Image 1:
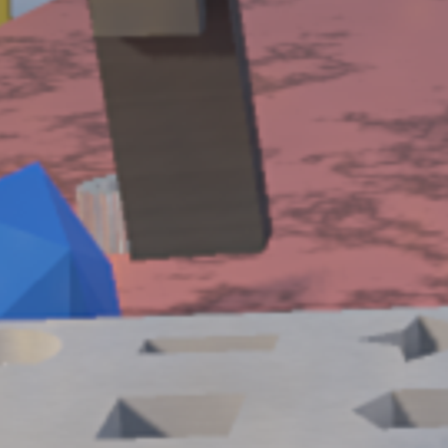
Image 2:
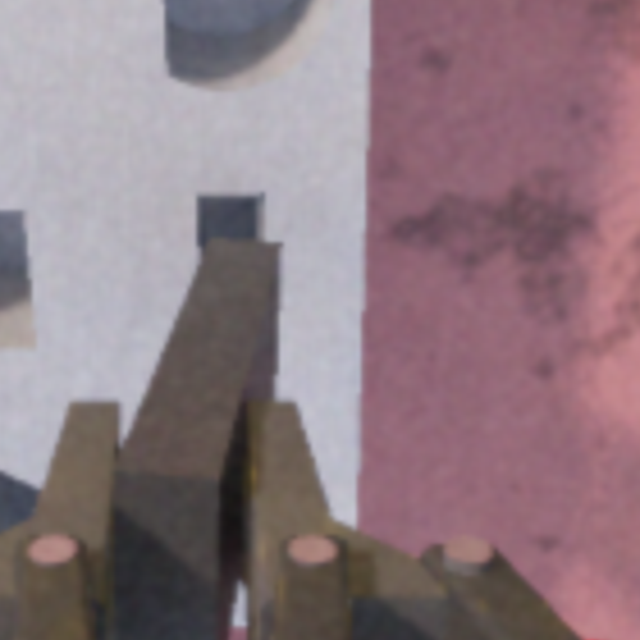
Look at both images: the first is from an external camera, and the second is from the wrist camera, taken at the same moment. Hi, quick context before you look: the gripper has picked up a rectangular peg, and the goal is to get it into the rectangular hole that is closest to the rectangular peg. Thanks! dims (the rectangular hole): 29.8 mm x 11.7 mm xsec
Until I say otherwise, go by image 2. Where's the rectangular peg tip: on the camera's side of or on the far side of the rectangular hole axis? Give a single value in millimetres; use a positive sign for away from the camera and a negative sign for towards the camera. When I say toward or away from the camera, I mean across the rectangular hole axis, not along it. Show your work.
Image 2: tip at [243, 327], rectangular hole at [231, 274]
Image 1: tip at [202, 246], rectangular hole at [209, 344]
Let g be the gap along the axis, d the offset away from image 2's camera, and s the offset to the right in image 2
s ≈ 1.2 mm
In image 2 it looks 8.6 mm out along the axis: 0.4 g + 0.92 d - 0.01 s = 8.6
In image 1 it looks 21.4 mm out along the axis: 0.96 g - 0.03 d + 0.29 s = 21.4
Solving: g = 21.9 mm, d = -0.2 mm
Answer: -0.2
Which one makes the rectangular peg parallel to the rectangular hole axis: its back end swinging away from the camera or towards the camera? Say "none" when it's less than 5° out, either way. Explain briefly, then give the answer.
If it were straight, the rectangular peg would be seen about 26° from end-on
It's seen about 23° from end-on
Its back end leans 26 - 23 = 3° towards the camera, so its tip points away from the camera
Answer: none
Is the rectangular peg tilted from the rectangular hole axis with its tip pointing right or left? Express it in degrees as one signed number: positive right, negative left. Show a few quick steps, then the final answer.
Tip at [243, 327]
50 mm back along its center line: [199, 477]
If it were straight, that would be at [259, 496]
The difference has a component of 58.1 px left
At about 7.86 px/mm, that's 58.1 / 7.86 = 7.4 mm
Its back end leans asin(7.4 / 50) = 9° that way, so its tip points right
Answer: 9
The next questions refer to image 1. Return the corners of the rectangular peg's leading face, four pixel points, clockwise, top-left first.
[140, 240], [273, 231], [265, 252], [130, 262]
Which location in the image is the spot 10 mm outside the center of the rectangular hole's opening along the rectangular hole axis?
[206, 300]
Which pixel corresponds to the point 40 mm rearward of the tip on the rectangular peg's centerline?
[176, 76]
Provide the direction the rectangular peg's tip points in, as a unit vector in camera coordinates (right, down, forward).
[0.09, 0.94, 0.32]
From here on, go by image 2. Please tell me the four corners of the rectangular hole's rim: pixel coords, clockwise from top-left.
[196, 195], [264, 193], [265, 350], [201, 352]
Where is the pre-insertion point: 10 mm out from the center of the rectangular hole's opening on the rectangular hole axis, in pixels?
[233, 298]
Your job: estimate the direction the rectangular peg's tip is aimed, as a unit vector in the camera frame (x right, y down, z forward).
[0.15, -0.41, 0.90]
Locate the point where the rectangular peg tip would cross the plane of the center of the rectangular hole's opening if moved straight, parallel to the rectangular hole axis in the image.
[238, 273]
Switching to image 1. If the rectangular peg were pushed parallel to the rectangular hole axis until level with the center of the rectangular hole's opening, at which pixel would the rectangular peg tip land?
[208, 342]
